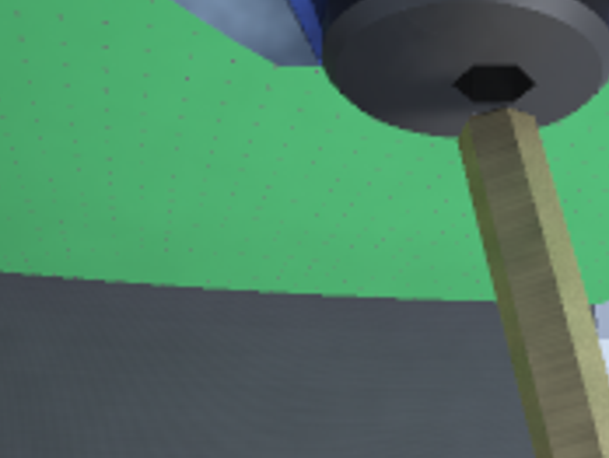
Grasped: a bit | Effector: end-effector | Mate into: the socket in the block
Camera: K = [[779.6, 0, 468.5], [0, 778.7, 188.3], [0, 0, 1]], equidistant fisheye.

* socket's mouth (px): x=494, y=84
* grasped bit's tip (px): x=494, y=124
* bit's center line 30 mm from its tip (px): x=561, y=374
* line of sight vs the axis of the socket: 60 deg
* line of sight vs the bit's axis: 63 deg
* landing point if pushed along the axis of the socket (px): x=493, y=93
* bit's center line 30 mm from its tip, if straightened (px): x=497, y=382
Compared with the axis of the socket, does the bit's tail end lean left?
no
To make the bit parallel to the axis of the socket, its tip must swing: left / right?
right
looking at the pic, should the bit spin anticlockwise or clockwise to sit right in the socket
clockwise
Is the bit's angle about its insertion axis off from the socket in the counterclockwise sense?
Yes.
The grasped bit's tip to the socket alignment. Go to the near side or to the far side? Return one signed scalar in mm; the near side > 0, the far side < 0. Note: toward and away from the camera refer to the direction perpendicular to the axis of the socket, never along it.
2.1
